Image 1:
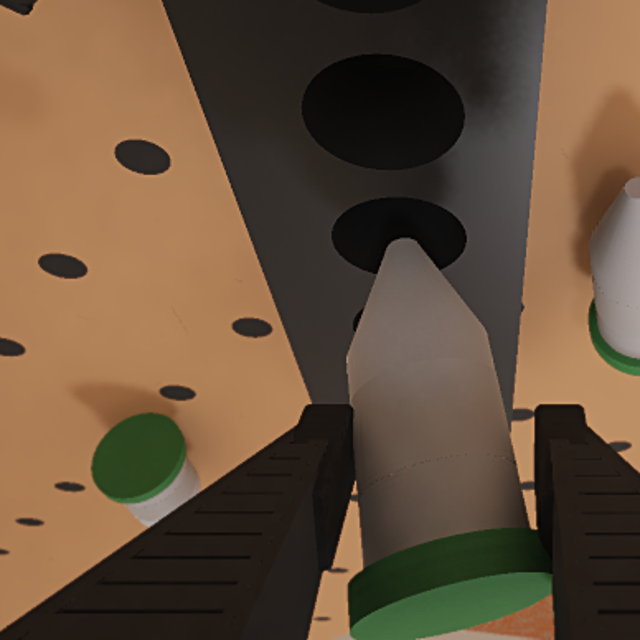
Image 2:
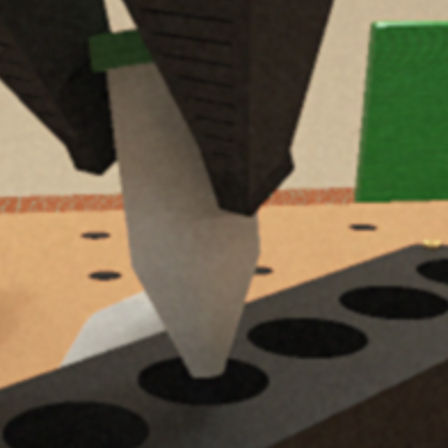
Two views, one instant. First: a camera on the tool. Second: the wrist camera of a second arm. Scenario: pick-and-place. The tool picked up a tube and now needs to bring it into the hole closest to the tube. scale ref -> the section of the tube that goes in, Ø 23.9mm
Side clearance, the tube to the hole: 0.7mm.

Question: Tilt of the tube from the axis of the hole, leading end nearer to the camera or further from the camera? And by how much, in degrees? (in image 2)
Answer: nearer, 7°

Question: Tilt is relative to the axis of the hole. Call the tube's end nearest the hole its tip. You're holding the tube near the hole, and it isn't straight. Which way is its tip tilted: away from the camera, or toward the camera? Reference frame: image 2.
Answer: toward

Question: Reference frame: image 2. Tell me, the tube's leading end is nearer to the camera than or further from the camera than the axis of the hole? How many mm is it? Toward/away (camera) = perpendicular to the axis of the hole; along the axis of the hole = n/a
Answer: further, 2 mm

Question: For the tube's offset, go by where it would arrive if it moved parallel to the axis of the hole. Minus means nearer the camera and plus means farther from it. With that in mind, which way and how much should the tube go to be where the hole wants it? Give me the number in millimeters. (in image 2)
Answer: -2 mm

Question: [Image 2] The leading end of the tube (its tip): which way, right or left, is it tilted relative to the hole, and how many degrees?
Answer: Right, 7°
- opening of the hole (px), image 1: (399, 239)
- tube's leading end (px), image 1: (402, 247)
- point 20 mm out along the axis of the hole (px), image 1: (393, 335)
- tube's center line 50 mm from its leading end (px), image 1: (445, 528)
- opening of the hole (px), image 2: (203, 379)
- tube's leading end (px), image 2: (207, 372)
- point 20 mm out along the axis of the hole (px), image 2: (205, 275)
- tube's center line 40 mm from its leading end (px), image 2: (185, 152)
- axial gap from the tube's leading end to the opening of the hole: 1 mm
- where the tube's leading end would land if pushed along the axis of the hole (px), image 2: (207, 376)
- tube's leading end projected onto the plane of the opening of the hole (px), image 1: (402, 244)
